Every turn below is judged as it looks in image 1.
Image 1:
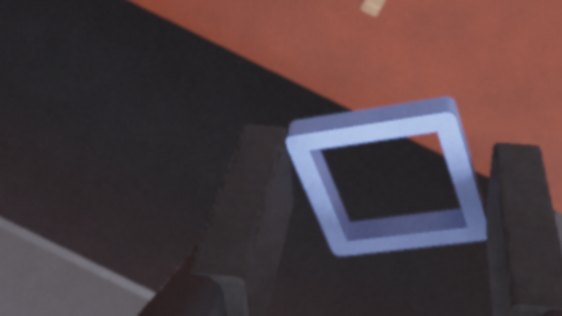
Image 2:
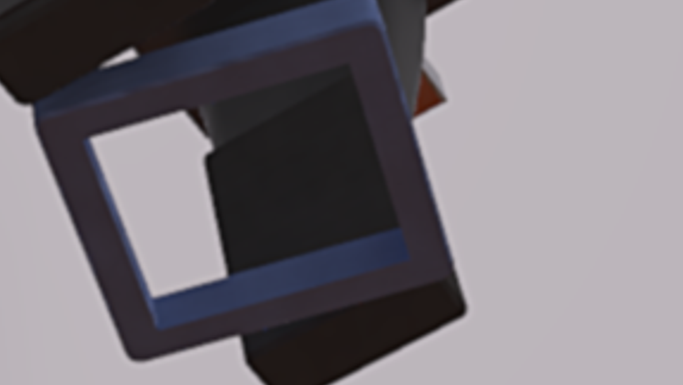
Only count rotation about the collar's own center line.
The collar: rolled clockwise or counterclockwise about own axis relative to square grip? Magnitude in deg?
Counterclockwise, 16 degrees
